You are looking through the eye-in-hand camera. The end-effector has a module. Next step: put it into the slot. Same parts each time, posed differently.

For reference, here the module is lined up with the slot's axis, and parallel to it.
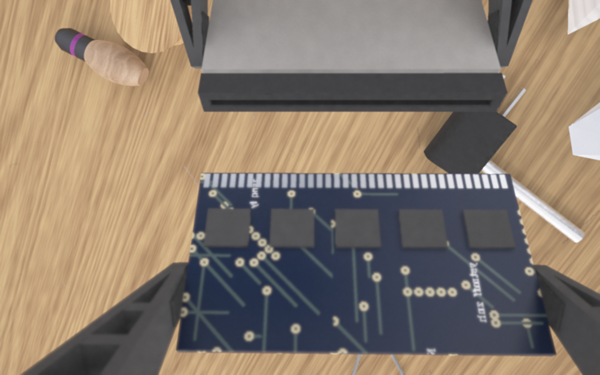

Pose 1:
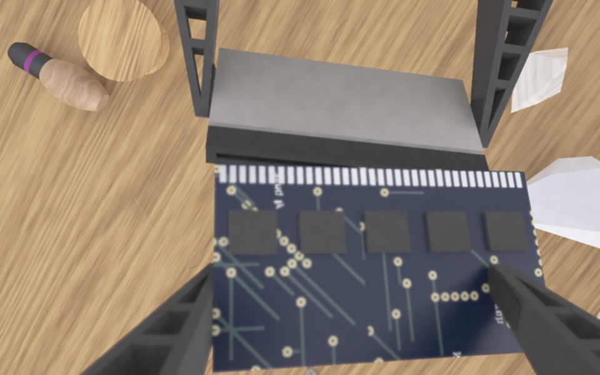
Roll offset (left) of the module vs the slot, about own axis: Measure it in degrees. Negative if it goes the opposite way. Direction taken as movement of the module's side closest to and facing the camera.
-1

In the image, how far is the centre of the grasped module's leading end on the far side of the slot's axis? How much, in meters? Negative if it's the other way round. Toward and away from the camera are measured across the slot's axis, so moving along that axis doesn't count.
-0.0168

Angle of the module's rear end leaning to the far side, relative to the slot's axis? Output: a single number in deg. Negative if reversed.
+18

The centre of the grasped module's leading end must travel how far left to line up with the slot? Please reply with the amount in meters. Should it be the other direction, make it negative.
+0.0068

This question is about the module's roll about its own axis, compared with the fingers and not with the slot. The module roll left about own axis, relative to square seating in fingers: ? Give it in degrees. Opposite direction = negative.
-12
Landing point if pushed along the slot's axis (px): (373, 125)
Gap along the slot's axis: 0.0126 m

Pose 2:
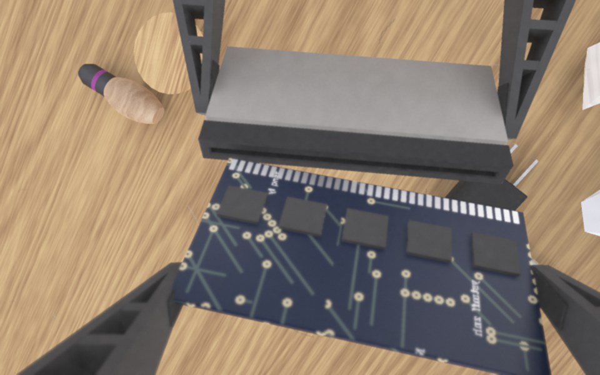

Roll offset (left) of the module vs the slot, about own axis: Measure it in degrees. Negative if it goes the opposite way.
-2

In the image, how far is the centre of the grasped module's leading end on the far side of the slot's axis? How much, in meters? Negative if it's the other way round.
+0.0009

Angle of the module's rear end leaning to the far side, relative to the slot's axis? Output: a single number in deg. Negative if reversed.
-7

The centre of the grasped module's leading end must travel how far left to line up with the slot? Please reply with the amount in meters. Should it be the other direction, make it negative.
+0.0051

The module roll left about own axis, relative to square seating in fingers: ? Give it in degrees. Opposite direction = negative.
-4
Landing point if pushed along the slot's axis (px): (371, 165)
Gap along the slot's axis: 0.0063 m

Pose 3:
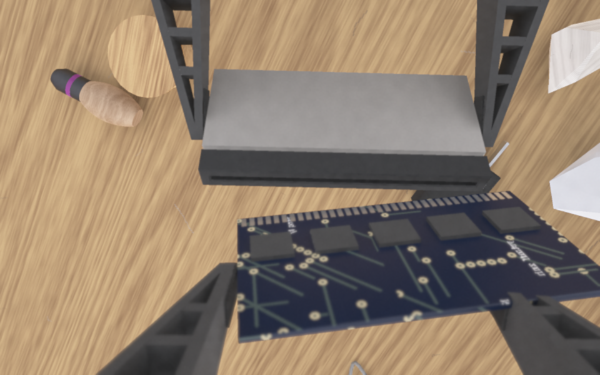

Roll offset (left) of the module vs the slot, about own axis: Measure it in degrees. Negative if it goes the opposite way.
+2

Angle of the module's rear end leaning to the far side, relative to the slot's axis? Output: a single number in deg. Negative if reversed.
-30

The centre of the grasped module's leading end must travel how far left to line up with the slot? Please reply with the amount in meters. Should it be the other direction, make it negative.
+0.0081

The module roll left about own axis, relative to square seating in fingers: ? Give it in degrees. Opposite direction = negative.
+2
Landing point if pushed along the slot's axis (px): (374, 179)
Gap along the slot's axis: 0.0082 m

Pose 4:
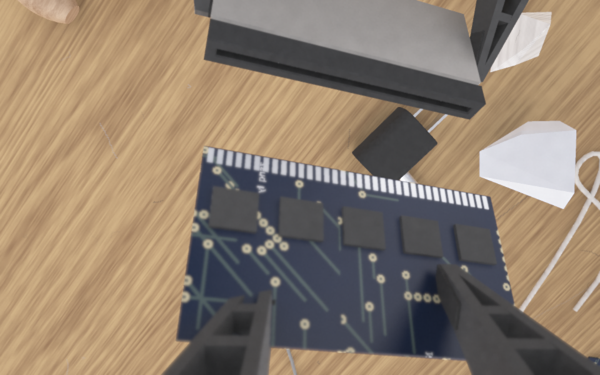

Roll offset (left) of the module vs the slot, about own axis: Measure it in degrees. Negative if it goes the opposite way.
0

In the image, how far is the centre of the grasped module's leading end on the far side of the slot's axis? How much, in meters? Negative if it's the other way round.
0.0000

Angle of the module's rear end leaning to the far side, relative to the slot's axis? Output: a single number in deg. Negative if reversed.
0

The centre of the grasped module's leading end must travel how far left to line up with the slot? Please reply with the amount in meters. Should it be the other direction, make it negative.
0.0000

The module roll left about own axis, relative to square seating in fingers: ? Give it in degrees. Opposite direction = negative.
-18
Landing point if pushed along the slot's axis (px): (352, 84)
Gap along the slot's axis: 0.0279 m

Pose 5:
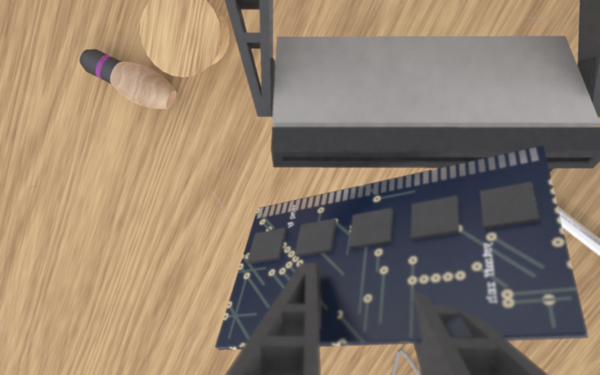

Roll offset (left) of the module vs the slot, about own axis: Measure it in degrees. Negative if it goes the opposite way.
+30

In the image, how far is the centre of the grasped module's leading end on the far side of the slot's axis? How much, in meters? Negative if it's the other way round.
+0.0014

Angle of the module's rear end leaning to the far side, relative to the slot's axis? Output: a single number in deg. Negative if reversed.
-12

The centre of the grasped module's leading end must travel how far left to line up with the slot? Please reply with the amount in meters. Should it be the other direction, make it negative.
-0.0139

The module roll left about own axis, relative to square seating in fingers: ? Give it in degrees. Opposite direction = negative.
+29
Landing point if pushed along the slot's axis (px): (377, 170)
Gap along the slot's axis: 0.0035 m

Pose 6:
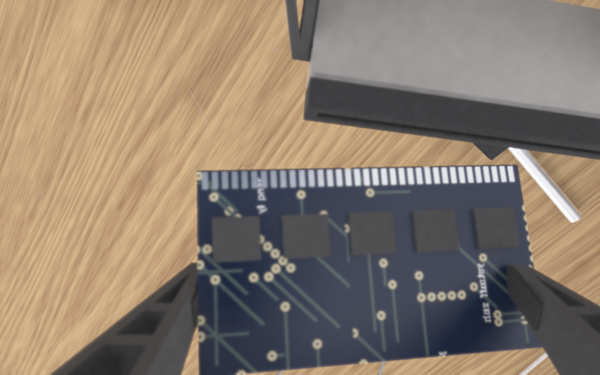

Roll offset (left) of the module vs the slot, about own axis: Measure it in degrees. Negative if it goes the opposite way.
-1

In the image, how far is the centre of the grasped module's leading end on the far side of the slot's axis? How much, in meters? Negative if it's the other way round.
-0.0082

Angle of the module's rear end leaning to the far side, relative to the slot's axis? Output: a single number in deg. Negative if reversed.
+6

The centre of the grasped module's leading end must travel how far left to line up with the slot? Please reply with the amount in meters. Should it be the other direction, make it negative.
-0.0231

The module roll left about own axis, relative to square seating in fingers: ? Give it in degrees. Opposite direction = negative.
-9
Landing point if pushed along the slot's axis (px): (367, 124)
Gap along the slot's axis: 0.0104 m

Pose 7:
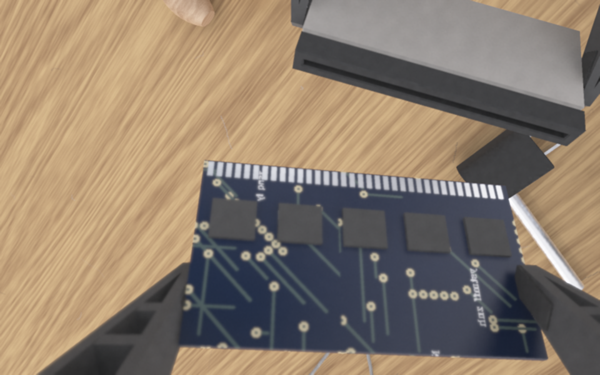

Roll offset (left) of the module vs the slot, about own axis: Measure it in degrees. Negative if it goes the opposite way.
-1

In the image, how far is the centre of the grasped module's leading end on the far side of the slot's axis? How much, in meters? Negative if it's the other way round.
-0.0036

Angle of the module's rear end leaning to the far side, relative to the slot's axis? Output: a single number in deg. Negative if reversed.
0

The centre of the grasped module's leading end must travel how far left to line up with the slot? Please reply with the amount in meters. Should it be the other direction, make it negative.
-0.0146

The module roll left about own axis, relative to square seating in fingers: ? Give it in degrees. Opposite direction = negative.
-9
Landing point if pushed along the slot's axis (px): (380, 83)
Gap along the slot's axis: 0.0286 m
